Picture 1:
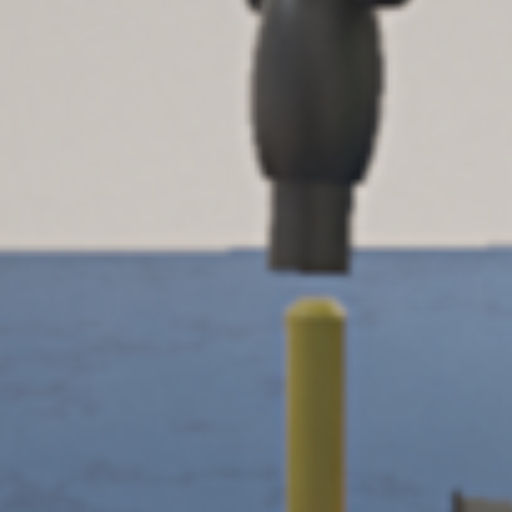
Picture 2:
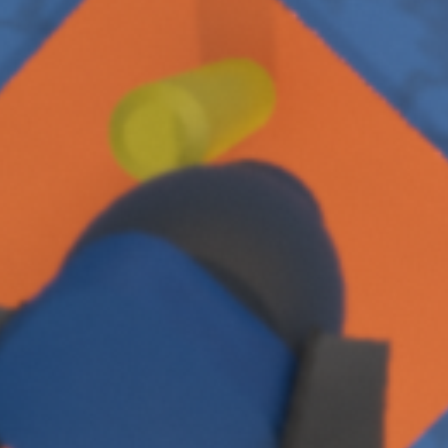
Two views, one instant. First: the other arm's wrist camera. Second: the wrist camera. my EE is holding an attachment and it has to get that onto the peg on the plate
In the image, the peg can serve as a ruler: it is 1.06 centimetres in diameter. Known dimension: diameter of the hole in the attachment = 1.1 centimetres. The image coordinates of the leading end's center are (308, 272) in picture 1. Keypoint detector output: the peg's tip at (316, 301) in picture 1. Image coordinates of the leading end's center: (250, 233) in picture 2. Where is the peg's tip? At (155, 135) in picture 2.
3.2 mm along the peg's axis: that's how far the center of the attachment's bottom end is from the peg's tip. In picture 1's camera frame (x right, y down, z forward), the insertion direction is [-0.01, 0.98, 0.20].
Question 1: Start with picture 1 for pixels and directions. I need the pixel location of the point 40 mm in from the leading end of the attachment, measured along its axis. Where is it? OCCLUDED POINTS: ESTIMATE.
(319, 42)

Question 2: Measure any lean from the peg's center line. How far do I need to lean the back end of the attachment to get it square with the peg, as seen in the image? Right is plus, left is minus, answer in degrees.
-3°

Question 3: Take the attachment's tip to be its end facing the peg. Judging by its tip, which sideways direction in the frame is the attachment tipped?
Left

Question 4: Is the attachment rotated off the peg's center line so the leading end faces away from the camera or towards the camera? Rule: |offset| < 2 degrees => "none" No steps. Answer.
Towards

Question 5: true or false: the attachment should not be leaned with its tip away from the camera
false

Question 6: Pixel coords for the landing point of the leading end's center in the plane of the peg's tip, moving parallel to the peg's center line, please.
(308, 290)

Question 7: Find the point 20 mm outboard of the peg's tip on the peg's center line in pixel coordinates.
(316, 181)

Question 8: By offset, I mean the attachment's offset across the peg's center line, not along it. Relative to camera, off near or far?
Far

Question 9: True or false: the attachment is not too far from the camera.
False

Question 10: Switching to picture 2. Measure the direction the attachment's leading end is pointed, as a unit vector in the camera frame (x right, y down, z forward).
[0.01, -0.19, 0.98]

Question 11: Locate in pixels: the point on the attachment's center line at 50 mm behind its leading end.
(163, 376)

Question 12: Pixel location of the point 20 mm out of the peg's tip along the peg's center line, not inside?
(115, 154)

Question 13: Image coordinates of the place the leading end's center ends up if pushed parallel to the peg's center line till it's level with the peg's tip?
(254, 229)

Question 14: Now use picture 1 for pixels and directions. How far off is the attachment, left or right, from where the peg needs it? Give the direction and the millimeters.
1 mm left

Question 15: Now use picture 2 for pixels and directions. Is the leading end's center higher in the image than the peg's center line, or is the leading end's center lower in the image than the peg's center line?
Lower

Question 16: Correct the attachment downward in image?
No

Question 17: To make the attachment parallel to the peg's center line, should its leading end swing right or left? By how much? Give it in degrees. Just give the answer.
0 degrees
